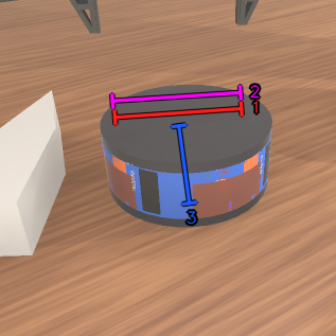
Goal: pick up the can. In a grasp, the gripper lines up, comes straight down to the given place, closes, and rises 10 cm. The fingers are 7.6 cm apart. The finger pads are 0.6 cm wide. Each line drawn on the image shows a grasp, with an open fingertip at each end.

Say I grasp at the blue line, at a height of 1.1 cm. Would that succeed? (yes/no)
no
